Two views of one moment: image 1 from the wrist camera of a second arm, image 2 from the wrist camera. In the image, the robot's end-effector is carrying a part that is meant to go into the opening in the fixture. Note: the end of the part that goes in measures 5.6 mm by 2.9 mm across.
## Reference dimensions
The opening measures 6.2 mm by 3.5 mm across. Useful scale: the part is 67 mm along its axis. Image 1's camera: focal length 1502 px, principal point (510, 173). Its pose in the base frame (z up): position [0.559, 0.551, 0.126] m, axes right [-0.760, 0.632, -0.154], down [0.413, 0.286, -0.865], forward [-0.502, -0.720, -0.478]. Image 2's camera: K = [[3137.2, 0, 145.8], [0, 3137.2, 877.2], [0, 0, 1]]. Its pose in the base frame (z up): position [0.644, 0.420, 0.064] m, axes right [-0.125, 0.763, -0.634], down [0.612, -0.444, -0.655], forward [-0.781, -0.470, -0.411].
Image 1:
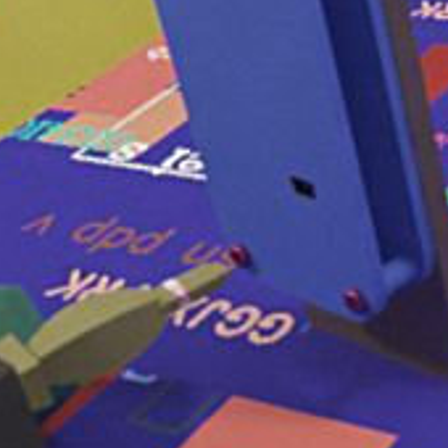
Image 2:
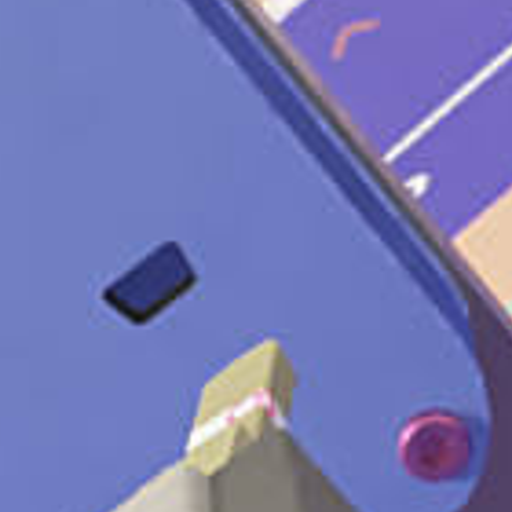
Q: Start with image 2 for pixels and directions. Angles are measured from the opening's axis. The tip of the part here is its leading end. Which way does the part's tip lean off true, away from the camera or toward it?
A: Toward
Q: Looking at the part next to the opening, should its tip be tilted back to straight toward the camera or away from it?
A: Its tip should be tilted back away from the camera.
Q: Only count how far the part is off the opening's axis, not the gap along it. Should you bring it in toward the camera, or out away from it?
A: Out away from it
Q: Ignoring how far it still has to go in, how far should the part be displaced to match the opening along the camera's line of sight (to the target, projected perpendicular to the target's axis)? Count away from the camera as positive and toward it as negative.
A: +4.7 mm
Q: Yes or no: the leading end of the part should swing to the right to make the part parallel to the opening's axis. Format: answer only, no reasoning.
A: no
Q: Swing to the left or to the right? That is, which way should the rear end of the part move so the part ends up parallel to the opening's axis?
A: right
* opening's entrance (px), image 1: (303, 188)
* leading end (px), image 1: (226, 270)
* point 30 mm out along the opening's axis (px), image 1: (168, 273)
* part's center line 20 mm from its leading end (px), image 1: (114, 326)
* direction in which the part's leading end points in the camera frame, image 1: [0.78, -0.41, 0.48]
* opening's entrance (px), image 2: (152, 285)
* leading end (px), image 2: (259, 359)
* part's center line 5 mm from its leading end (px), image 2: (248, 402)
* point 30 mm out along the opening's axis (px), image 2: (152, 475)
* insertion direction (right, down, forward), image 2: [0.00, -0.53, 0.85]
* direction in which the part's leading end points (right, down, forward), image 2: [0.15, -0.63, 0.76]
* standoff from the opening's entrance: 24.5 mm
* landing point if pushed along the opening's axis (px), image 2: (248, 214)
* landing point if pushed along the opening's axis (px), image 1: (334, 199)
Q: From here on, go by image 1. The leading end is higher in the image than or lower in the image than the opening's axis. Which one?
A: lower
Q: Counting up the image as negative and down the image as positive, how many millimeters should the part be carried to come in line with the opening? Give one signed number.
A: -4.6 mm
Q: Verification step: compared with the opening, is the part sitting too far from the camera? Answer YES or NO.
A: NO
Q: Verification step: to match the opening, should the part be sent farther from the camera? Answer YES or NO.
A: YES
